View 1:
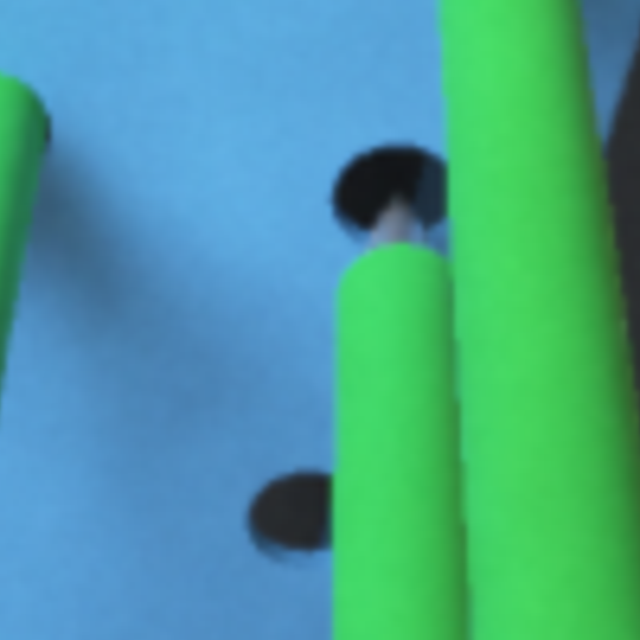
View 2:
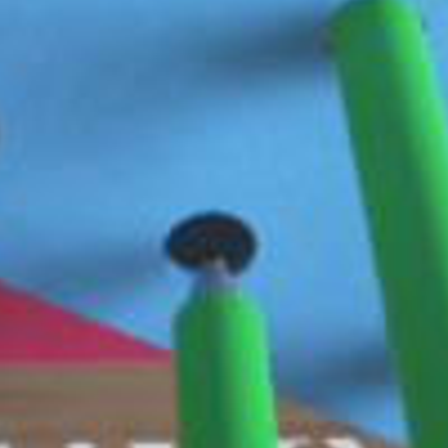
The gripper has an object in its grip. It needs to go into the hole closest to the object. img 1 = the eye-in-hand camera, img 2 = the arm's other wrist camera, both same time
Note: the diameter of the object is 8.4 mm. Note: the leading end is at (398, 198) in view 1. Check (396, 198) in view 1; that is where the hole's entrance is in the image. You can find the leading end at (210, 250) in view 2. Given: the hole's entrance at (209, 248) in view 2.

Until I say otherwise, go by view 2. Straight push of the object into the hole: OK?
Yes. It's lined up and straight, so slide it straight in.
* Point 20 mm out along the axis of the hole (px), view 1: (401, 400)
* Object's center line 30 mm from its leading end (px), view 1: (405, 519)
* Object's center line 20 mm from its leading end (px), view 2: (224, 405)
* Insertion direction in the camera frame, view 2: [-0.11, -0.45, 0.89]
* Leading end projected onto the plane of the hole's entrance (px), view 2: (210, 249)
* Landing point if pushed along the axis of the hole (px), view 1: (398, 197)

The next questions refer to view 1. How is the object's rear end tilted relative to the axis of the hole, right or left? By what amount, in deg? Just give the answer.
0°

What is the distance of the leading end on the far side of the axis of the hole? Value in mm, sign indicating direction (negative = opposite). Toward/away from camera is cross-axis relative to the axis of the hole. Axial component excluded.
-0.1
